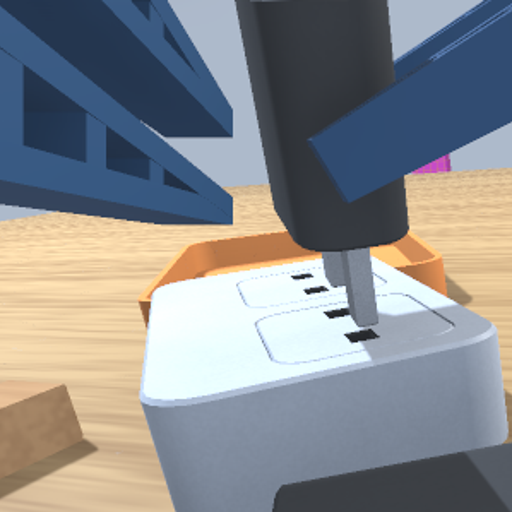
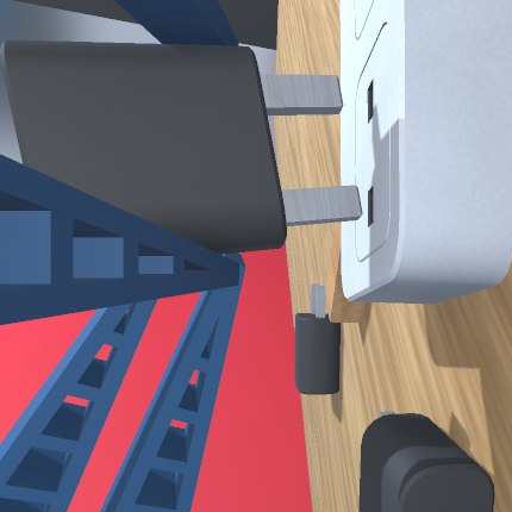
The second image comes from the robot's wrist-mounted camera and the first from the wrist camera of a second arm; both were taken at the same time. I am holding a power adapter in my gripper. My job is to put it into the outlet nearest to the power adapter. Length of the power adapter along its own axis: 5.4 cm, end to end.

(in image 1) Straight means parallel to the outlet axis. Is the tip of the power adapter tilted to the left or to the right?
The tip is tilted to the left.

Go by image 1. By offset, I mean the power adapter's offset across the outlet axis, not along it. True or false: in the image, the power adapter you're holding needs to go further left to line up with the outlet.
True

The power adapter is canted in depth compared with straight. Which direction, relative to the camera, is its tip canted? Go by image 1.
Away from the camera

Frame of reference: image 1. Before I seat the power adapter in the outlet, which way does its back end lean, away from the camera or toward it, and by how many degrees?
Toward the camera, by 10 degrees.

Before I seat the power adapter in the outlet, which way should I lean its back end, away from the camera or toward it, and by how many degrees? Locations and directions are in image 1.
Away from the camera, by 10 degrees.
